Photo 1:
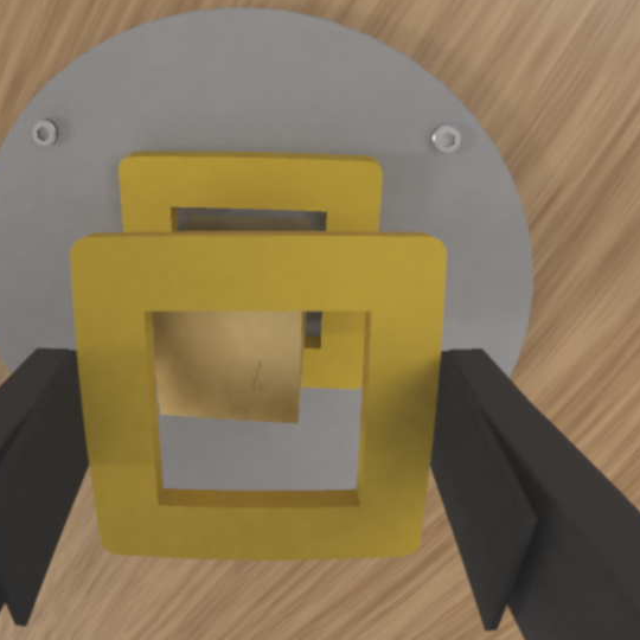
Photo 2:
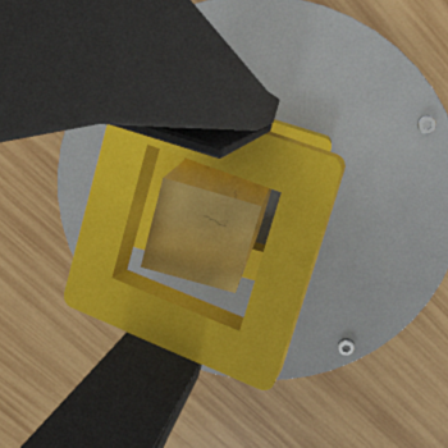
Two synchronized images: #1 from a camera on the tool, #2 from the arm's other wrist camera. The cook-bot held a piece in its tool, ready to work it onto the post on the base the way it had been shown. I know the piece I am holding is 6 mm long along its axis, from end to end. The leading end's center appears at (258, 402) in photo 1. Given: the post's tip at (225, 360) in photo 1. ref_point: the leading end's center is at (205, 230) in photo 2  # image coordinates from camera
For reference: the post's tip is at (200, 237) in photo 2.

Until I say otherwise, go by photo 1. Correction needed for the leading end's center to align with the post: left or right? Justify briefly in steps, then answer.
Leading end at (258, 402), post at (225, 360)
Gap along the axis ≈ 8.6 mm
Pushed straight on, it lands at (263, 372)
Its miss has a component of 40.0 px right
Scale that way ≈ 5.82 px/mm
Offset = 40.0 / 5.82 = 6.9 mm
So: left
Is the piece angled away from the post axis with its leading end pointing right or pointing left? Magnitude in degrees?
left, 2 degrees
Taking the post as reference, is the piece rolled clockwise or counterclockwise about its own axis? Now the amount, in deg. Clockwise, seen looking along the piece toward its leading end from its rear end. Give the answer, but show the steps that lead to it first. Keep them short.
Across its leading end, its midline runs from (92, 398) to (426, 399)
Matched to the post, that would run from (92, 396) to (426, 402)
So it's rolled about 1° counterclockwise
So: counterclockwise, 1 degree
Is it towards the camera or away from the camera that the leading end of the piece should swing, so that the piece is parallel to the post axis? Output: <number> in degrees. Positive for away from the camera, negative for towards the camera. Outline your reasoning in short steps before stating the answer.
If it were straight, the piece would be seen about 37° from end-on
It's seen about 23° from end-on
Its rear end leans 37 - 23 = 14° towards the camera, so its leading end points away from the camera
So: -14
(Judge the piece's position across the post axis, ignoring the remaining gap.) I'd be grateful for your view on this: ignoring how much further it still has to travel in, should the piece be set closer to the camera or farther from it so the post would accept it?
closer
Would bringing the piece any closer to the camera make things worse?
No
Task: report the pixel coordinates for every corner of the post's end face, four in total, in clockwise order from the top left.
(147, 290), (302, 297), (297, 423), (160, 414)
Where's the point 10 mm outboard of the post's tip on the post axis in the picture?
(216, 394)
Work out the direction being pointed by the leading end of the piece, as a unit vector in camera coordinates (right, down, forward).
[0.00, -0.21, 0.98]
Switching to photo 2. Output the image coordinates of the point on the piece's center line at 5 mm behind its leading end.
(194, 236)
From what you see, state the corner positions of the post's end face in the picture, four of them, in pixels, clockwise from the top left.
(162, 177), (261, 206), (235, 293), (140, 267)
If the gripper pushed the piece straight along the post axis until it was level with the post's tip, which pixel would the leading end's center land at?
(214, 216)
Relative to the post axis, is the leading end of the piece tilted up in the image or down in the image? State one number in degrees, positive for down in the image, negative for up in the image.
8
